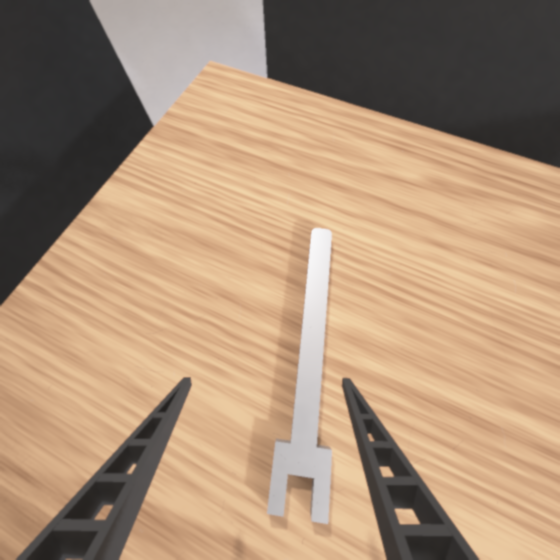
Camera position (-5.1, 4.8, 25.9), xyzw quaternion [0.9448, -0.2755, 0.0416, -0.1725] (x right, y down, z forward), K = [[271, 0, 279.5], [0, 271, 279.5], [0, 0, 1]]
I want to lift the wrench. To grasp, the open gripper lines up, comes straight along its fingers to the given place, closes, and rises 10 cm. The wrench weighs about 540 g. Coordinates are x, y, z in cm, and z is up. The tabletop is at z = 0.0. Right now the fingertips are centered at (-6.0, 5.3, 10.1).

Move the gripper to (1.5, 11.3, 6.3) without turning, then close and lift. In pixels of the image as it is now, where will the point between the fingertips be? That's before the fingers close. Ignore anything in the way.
(310, 260)

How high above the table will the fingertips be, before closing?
6.3 cm

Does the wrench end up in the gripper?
No.

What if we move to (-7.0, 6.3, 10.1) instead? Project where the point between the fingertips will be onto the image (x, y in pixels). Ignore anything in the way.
(241, 376)

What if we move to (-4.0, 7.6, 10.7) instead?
(274, 325)
